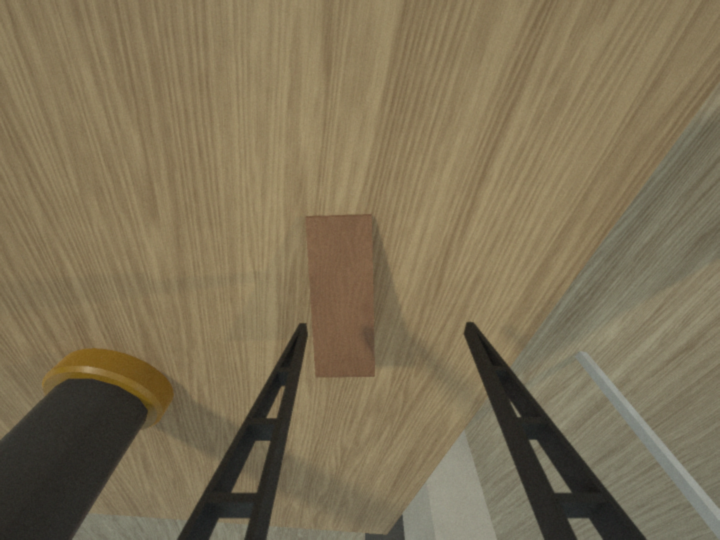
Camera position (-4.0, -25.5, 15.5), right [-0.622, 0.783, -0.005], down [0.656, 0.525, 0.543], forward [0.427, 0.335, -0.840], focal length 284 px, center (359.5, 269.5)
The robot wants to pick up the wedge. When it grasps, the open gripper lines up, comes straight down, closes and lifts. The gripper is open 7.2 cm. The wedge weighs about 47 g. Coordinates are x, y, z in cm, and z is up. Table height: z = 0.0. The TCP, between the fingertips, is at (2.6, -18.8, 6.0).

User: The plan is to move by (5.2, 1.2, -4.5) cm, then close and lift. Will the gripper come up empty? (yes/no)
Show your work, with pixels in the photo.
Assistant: Open fingertips: (292, 332) and (397, 331)
Their height above the table: 1.5 cm
Way in: clear.
The fingers overlap it by 2.2 cm from their tips.
Width at the pads: 3.7 cm
Once gripped, the pads press on it head-on.
Weight: about 47 g
Center of mass: (344, 309), 1.9 cm horizontally from the middle of where it's gripped
The pads can hold that.
Answer: no
